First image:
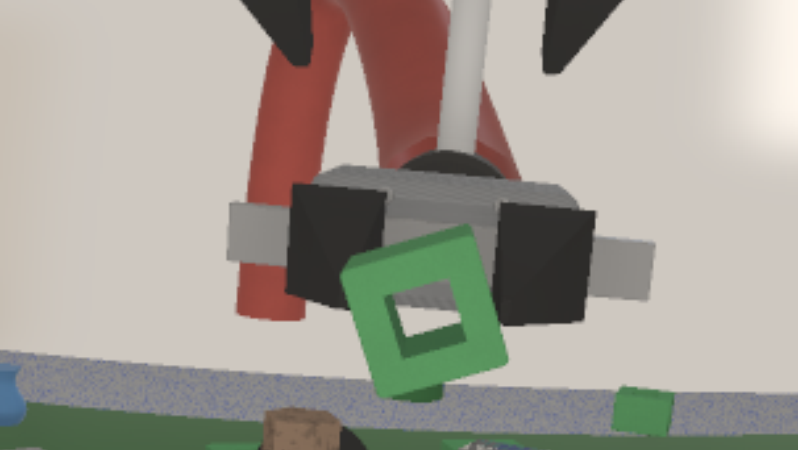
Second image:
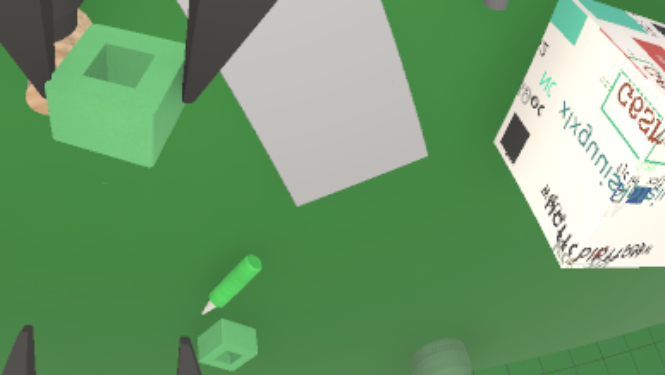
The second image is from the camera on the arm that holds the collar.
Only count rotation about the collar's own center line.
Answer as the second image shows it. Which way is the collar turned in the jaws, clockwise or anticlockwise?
Clockwise
